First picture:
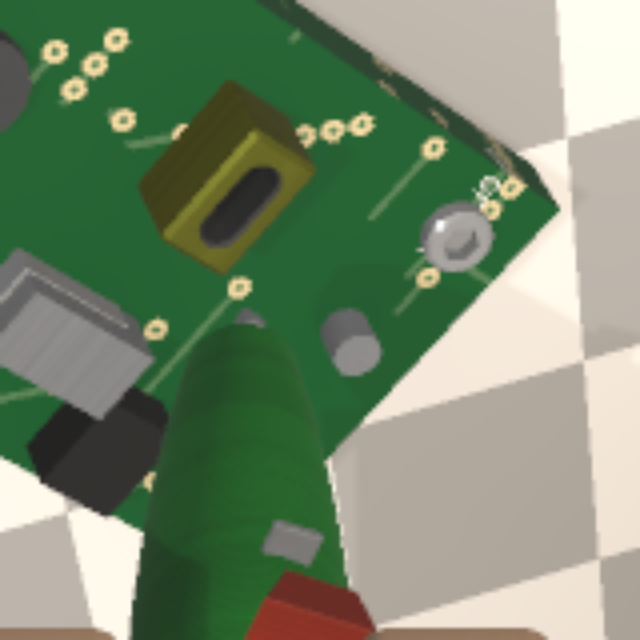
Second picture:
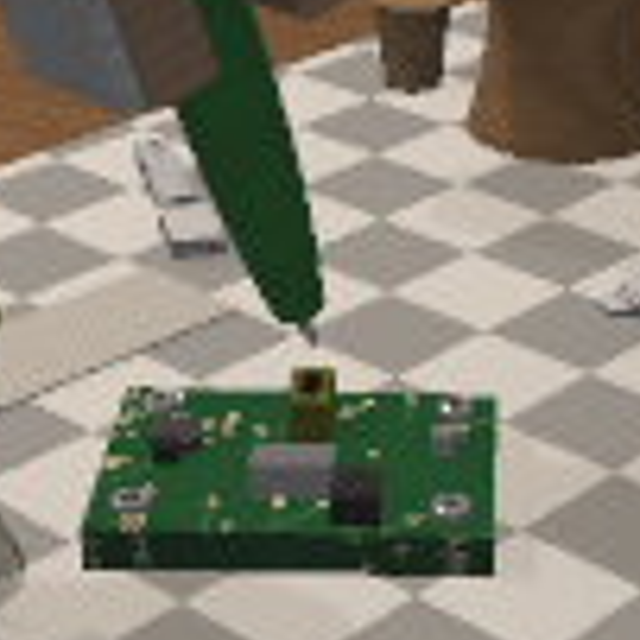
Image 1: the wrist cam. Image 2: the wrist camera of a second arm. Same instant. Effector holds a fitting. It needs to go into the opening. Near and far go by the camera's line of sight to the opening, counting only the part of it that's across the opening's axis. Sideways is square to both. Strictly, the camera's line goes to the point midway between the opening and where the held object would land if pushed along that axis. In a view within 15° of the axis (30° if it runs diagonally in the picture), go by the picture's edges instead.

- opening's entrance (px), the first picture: [240, 207]
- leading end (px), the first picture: [240, 326]
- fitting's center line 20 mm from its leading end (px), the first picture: [240, 514]
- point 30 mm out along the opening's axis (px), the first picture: [383, 490]
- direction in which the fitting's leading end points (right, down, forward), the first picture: [0.00, -0.65, 0.76]
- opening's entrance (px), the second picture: [311, 383]
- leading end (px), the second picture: [310, 341]
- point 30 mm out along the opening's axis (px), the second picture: [306, 172]
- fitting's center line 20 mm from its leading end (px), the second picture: [266, 212]
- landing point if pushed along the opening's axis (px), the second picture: [311, 397]
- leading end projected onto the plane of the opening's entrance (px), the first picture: [205, 254]
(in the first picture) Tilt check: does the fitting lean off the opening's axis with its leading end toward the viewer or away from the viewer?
away
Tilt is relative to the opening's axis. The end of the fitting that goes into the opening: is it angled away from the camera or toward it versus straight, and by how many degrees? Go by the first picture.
Away from the camera, 9°
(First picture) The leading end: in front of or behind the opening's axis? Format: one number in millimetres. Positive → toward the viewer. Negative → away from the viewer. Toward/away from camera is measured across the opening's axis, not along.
-2.1
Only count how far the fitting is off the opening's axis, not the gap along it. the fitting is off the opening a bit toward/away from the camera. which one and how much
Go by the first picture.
away, 2.1 mm
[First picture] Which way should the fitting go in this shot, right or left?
It should go right.
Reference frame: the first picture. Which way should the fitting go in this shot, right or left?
It should go right.
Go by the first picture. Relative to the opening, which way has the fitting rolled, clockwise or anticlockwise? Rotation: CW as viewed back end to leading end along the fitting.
anticlockwise
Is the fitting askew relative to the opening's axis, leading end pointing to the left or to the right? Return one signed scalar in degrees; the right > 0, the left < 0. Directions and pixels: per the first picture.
14
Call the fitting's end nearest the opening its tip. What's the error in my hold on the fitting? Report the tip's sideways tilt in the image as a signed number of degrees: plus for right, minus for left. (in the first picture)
14°
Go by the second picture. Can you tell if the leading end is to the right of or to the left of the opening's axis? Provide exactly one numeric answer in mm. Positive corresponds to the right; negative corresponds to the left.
0.0
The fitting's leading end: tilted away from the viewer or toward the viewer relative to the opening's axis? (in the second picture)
away
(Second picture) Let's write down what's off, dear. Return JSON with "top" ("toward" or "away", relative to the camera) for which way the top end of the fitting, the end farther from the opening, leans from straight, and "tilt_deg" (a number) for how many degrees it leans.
{"top": "toward", "tilt_deg": 7}
